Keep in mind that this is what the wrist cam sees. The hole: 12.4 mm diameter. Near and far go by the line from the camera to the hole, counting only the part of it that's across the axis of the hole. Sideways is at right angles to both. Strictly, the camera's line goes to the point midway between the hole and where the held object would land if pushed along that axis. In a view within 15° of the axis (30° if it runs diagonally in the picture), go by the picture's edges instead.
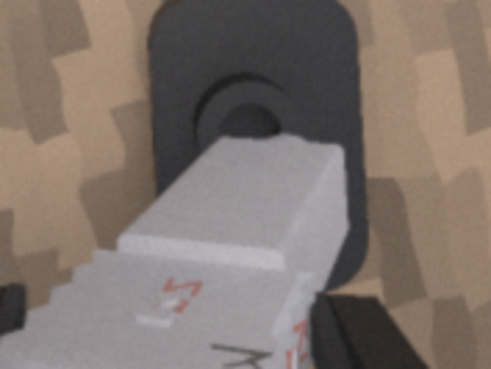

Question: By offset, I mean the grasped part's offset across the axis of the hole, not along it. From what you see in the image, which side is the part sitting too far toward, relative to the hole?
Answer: The right
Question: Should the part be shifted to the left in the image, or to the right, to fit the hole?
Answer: It should be shifted to the left.
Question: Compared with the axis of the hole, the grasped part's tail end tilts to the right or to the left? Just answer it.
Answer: left
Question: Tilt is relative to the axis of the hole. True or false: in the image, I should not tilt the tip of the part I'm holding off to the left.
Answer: False
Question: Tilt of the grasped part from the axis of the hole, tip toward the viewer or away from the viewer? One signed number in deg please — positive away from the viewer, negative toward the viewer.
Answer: 14
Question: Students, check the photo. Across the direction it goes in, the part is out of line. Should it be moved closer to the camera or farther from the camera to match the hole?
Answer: Farther
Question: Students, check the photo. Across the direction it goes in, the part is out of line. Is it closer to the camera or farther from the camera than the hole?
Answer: Closer
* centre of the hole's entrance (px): [250, 135]
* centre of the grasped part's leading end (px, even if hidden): [290, 171]
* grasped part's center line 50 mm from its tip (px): [197, 305]
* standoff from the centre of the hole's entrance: 27 mm
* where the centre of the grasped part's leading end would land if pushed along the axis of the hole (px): [259, 123]
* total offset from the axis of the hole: 3 mm
